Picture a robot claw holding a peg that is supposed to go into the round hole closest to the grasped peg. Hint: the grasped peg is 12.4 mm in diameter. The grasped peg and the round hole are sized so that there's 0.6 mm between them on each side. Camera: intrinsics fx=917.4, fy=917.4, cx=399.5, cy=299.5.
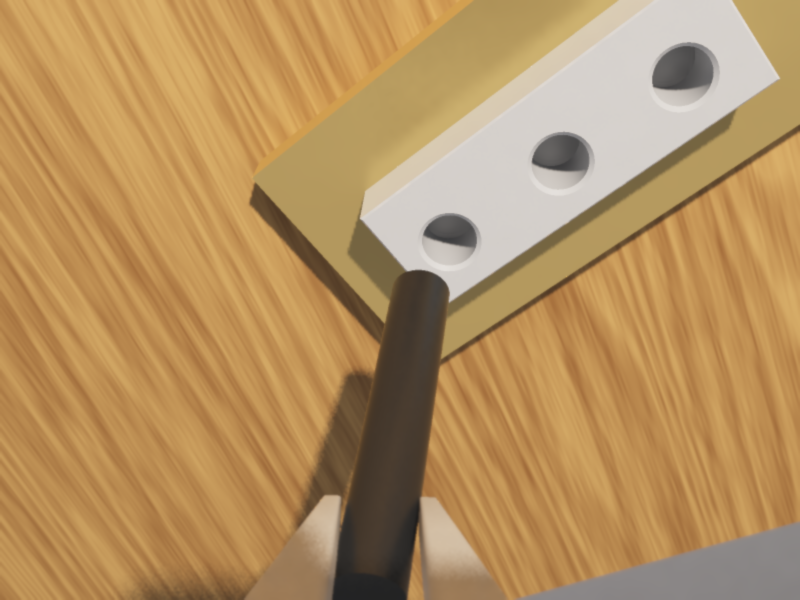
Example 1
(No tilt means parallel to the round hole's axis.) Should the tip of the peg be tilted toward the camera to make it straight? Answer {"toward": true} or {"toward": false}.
{"toward": false}
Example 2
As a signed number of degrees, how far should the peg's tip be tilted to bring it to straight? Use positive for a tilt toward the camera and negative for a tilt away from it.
-13°
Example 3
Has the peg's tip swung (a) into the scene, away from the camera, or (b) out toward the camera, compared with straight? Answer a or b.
b
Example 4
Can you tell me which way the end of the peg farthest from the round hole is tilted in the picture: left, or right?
Left
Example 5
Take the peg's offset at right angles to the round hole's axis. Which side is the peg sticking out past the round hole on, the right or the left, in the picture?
left
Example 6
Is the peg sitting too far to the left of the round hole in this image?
Yes
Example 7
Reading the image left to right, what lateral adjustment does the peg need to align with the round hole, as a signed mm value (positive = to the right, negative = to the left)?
+6 mm
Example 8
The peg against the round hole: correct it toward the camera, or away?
away
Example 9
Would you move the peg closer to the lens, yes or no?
No
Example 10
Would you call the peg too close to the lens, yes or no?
Yes
